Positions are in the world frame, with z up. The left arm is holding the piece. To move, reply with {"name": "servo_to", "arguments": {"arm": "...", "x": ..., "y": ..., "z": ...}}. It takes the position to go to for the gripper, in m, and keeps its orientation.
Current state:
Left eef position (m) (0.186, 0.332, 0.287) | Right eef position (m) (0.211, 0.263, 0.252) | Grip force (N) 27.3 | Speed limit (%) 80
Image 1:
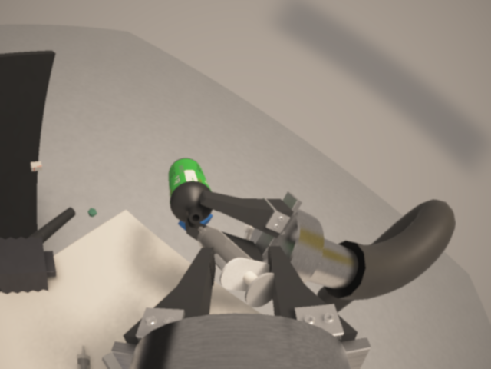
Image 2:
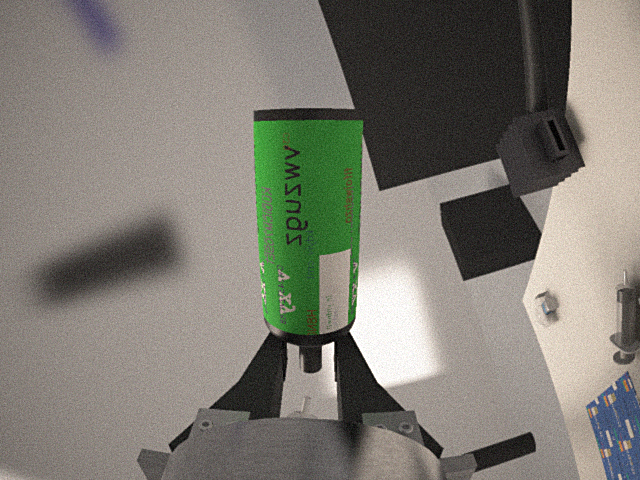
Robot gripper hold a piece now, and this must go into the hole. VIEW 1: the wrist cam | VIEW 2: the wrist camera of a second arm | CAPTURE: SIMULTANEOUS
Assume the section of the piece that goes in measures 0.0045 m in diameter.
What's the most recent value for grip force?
27.3 N

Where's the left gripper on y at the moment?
0.332
